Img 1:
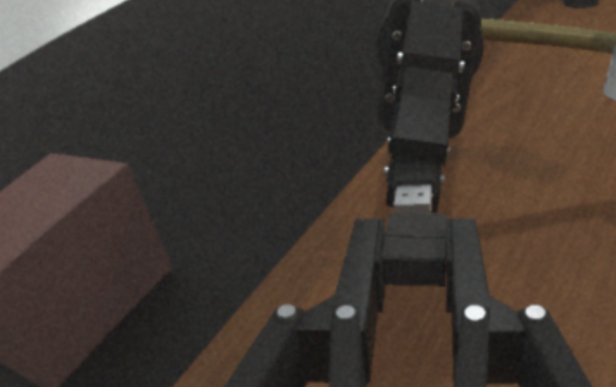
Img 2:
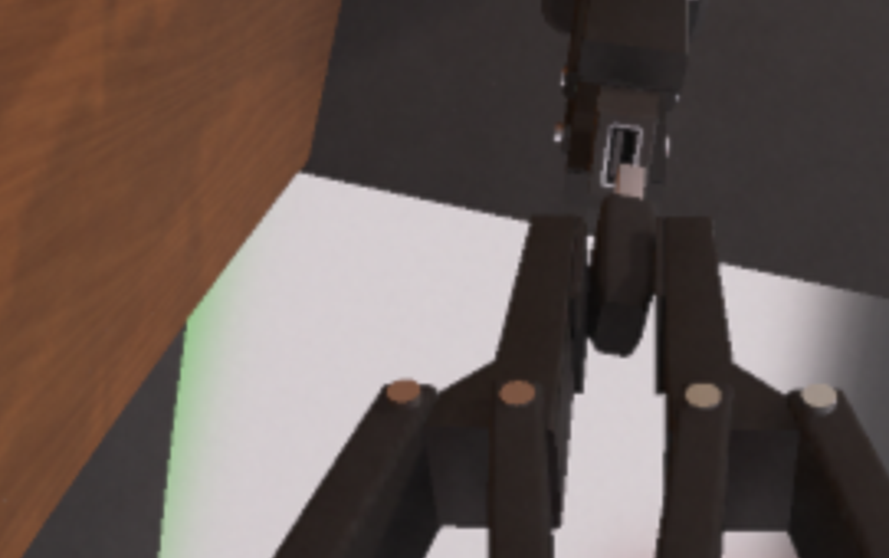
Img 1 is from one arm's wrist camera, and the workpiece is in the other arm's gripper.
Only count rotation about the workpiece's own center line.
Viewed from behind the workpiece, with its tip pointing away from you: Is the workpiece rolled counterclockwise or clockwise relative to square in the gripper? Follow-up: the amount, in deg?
clockwise, 12°
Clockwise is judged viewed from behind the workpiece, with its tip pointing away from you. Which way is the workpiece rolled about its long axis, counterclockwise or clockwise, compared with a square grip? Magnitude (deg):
clockwise, 12°
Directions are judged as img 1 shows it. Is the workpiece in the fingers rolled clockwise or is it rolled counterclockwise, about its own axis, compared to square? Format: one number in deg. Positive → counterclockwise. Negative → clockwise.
12
